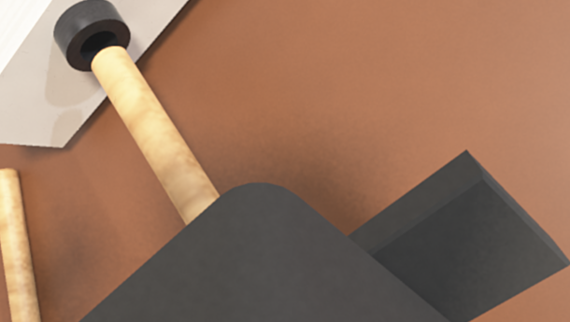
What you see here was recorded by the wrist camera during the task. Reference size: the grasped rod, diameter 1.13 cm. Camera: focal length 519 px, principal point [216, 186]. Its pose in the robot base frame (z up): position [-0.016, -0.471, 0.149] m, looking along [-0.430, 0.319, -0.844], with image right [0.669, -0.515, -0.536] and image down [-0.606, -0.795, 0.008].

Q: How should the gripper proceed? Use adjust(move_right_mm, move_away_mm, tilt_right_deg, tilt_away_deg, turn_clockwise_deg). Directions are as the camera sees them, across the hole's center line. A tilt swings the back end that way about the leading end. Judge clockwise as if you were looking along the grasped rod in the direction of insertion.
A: adjust(-0.3, 0.1, 0, 0, 0)
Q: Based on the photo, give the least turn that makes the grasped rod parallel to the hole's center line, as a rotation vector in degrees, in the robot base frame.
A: [0, 0, 0]
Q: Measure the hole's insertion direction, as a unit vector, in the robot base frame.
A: [0.00, 1.00, 0.00]
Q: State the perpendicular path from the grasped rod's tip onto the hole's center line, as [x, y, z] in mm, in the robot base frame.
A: [-0.3, 0.0, 0.1]
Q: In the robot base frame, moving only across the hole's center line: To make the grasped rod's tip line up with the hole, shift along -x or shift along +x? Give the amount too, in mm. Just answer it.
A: -x, 0.3 mm
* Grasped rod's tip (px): [108, 58]
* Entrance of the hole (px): [99, 46]
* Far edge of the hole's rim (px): [106, 57]
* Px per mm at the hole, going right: 3.4
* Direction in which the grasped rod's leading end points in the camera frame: [-0.52, -0.80, 0.32]
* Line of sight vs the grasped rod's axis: 54°
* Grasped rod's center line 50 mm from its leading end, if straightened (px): [193, 195]
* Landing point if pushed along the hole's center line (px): [100, 45]
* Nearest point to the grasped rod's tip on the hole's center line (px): [107, 59]
